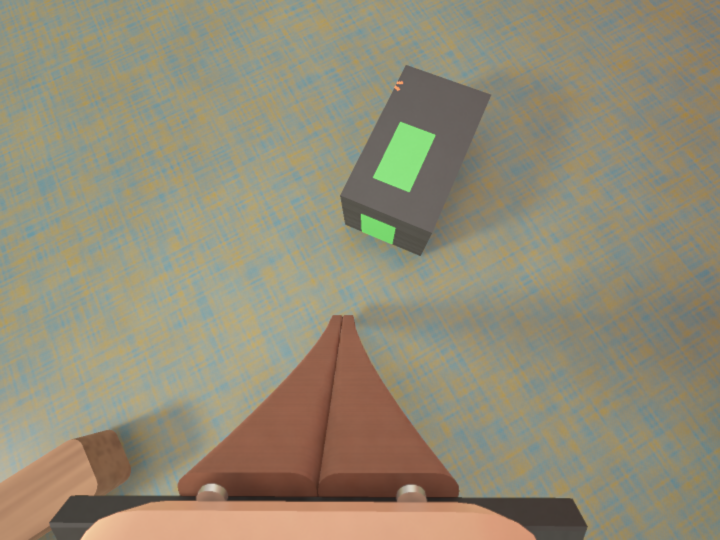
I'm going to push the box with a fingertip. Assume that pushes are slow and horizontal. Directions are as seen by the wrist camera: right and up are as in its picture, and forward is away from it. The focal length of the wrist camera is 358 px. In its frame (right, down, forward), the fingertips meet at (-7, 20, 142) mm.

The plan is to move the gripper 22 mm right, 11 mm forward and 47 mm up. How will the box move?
It slides along with almost no turn.
